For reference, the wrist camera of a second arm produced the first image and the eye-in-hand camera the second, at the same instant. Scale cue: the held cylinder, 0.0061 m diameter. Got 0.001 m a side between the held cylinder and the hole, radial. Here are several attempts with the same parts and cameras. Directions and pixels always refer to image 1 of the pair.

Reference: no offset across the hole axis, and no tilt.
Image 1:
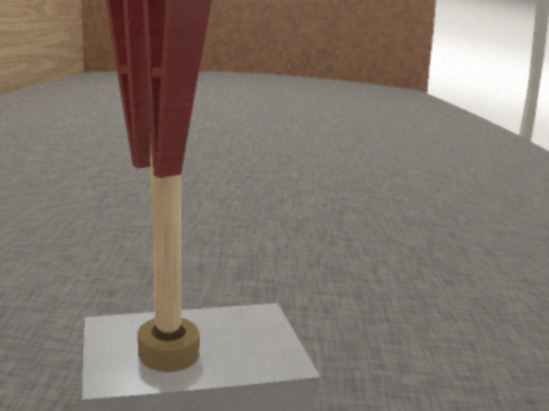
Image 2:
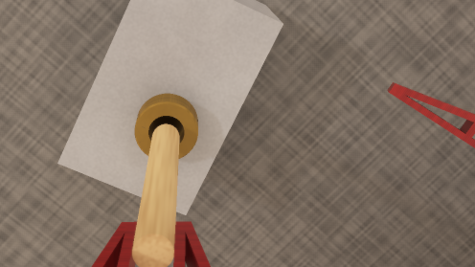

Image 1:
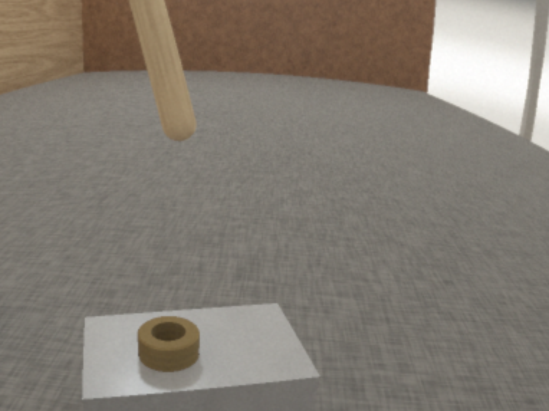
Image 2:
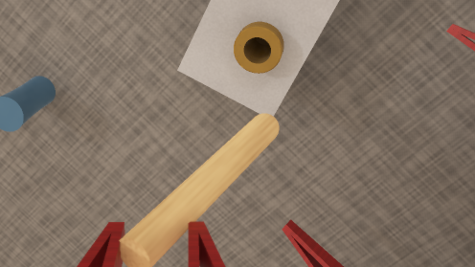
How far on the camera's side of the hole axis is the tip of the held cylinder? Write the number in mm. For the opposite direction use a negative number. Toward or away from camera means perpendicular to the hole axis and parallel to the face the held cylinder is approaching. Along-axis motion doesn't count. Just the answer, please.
8.9
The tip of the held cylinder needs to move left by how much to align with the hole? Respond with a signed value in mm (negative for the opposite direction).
3.3
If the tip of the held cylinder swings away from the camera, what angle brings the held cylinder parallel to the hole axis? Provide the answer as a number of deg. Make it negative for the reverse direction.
14
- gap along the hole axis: 46.3 mm

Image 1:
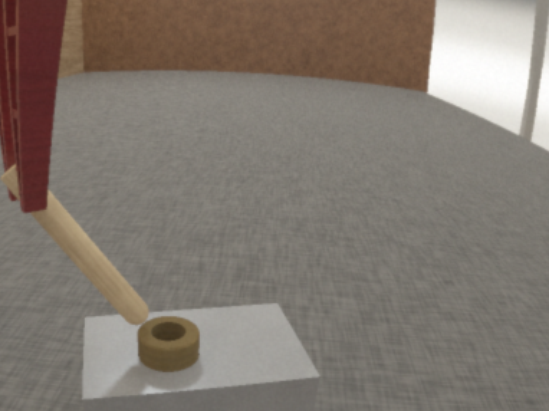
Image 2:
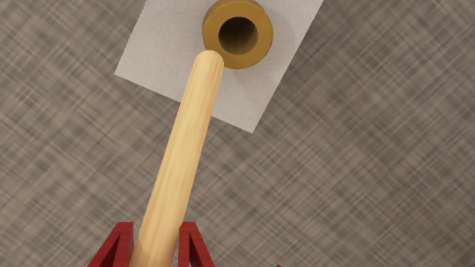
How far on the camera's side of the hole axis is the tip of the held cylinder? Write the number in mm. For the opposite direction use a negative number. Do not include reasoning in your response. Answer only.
-3.0
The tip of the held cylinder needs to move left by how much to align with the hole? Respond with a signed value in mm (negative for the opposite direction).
-5.8
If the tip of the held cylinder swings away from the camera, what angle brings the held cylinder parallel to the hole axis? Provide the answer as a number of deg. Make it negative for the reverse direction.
-3
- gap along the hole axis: 1.3 mm
